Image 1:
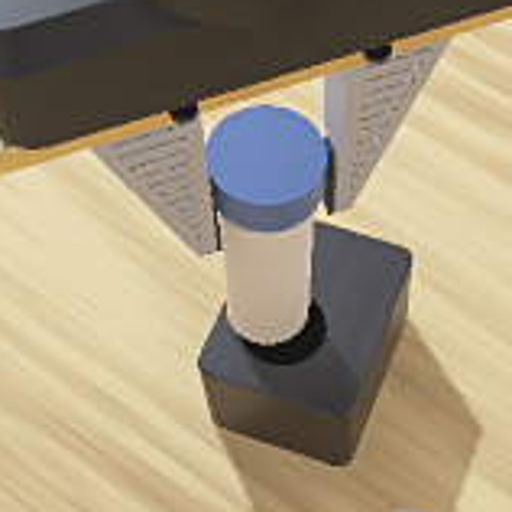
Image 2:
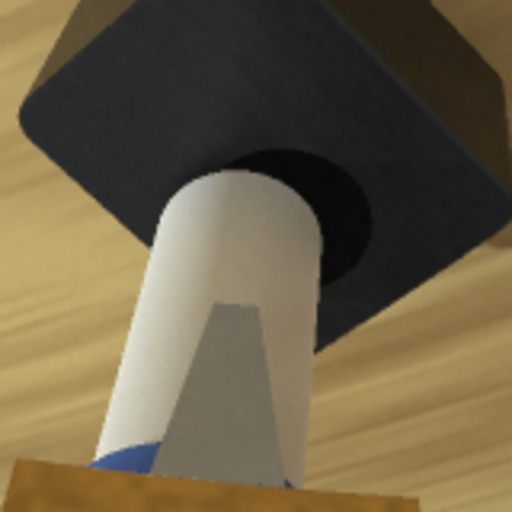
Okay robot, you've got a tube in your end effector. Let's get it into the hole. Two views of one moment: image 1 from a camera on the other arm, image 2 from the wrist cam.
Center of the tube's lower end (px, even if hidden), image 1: x=267, y=309
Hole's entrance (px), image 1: x=283, y=327
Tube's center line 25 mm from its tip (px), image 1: x=267, y=255
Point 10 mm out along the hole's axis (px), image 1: x=281, y=306
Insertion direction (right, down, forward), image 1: [0.01, 0.43, 0.90]
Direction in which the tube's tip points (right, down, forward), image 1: [-0.05, 0.41, 0.91]
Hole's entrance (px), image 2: x=285, y=222
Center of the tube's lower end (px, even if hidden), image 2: x=240, y=237
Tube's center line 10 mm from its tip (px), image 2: x=232, y=283
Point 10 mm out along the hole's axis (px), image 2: x=277, y=269
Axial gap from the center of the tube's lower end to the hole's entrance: 0.0015 m
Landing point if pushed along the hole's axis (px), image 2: x=241, y=231
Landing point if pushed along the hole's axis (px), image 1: x=268, y=312

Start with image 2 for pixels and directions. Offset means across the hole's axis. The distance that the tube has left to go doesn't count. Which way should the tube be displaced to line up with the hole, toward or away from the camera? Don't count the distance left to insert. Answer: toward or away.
toward

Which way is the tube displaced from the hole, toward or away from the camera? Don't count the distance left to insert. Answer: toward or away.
away

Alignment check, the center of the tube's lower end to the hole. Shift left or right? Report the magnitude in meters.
0.0052 m right

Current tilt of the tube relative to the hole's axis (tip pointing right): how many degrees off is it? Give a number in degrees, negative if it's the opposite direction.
-2
